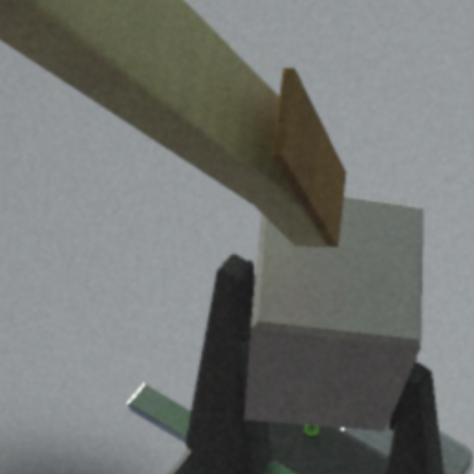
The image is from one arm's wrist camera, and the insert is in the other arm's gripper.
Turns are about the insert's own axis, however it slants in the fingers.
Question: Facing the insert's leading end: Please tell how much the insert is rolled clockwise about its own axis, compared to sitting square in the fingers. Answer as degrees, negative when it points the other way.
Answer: -30.6
